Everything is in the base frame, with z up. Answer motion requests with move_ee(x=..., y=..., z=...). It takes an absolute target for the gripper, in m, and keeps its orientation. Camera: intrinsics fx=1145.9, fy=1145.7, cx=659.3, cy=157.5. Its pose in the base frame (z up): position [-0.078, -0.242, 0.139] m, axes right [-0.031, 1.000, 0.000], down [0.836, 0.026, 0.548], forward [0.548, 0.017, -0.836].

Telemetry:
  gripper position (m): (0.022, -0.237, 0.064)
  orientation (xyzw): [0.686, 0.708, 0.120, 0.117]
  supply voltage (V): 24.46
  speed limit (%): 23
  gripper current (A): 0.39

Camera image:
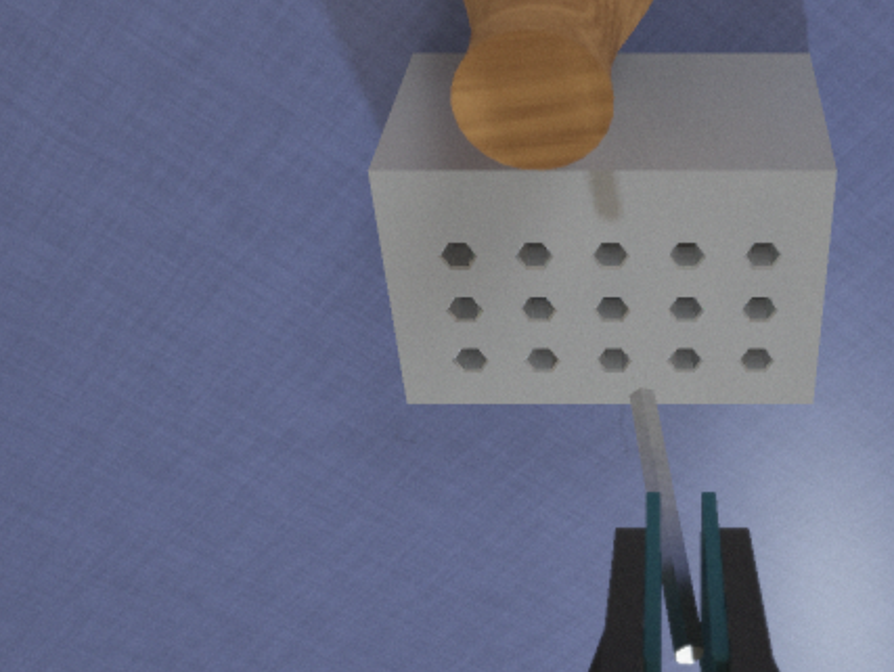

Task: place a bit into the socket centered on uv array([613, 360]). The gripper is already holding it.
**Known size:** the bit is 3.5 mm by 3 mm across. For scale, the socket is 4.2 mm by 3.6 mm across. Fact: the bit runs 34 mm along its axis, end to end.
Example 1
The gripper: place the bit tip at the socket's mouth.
move_ee(x=0.027, y=-0.241, z=0.053)
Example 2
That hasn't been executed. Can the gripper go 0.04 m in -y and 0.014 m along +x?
move_ee(x=0.036, y=-0.277, z=0.064)
